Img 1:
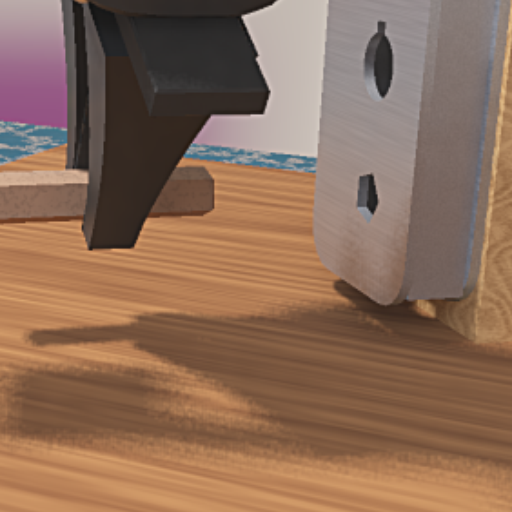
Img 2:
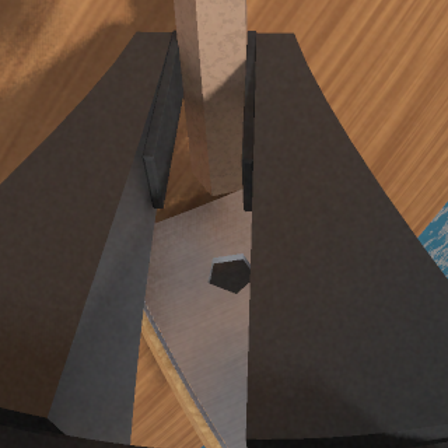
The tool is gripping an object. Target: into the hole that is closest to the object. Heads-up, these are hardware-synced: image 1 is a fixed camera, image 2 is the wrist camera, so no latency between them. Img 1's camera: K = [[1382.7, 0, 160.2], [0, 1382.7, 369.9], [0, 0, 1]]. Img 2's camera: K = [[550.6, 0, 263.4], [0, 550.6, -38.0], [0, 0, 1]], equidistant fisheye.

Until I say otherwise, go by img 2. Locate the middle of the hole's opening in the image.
(231, 272)
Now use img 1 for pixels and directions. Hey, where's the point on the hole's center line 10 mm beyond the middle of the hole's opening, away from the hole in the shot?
(329, 198)
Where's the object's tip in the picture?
(208, 191)
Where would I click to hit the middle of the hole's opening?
(367, 196)
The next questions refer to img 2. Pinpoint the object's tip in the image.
(224, 175)
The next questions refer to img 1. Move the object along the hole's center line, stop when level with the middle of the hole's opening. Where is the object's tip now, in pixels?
(370, 186)
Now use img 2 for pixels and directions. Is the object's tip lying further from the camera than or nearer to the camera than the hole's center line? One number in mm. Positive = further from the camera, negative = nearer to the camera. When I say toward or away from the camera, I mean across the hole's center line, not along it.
-3.3
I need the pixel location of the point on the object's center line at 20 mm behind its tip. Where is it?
(218, 98)
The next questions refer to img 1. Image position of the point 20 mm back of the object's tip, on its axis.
(125, 194)
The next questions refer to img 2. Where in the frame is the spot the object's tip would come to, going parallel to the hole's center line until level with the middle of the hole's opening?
(232, 283)
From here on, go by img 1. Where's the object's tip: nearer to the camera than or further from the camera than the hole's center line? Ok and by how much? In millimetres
2.0 mm nearer
